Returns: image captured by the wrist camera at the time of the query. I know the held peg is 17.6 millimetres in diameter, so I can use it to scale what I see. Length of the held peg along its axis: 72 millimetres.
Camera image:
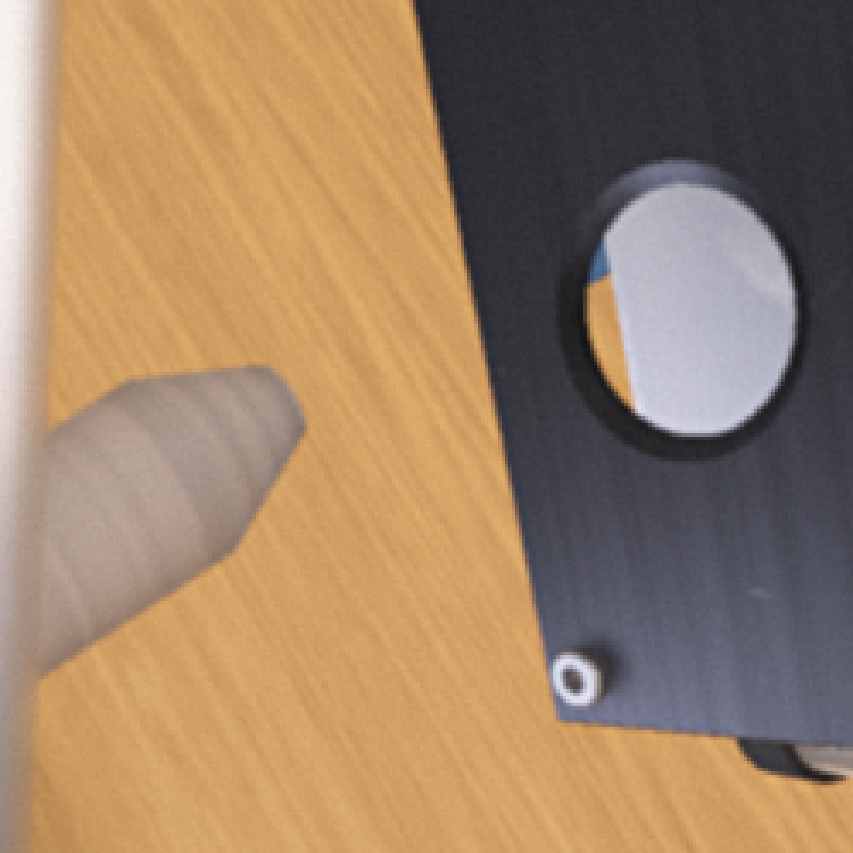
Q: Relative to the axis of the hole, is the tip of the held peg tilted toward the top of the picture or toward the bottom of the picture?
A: Up

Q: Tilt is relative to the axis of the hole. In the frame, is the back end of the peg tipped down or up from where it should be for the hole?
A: down

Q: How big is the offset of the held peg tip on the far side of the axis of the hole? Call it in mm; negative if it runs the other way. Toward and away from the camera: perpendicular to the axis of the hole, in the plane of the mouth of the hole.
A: 13.2

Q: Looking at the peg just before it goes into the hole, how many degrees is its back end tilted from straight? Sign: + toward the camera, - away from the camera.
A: -14°

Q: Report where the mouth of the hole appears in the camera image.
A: (672, 317)

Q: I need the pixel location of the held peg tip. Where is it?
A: (280, 401)

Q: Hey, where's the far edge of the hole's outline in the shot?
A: (578, 349)

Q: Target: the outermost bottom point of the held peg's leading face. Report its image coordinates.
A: (301, 436)

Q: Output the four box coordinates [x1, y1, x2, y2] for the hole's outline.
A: [573, 188, 786, 439]

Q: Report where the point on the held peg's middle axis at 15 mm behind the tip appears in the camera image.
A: (133, 497)

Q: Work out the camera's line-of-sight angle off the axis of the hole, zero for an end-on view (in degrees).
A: 44

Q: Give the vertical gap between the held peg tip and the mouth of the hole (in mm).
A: 28.5

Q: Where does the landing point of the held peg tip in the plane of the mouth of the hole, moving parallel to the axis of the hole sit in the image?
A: (540, 307)
